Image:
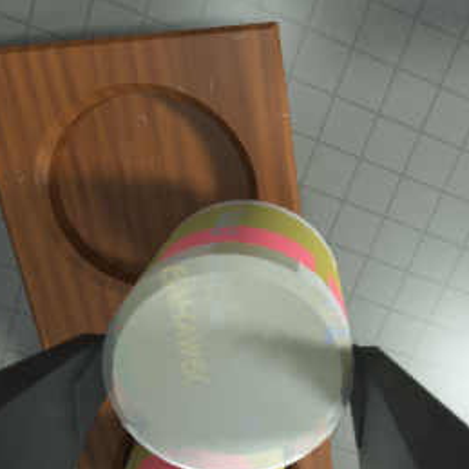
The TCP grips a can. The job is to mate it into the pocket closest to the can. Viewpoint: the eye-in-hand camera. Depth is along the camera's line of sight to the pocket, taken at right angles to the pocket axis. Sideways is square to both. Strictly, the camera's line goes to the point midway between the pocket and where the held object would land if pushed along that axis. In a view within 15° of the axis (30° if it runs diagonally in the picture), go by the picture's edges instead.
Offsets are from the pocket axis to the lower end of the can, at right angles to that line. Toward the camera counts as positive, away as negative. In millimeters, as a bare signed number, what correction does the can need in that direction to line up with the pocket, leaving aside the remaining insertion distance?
5
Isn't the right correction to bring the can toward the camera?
Yes
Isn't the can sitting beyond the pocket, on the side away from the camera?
Yes
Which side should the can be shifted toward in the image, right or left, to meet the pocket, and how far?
Left, 26 mm
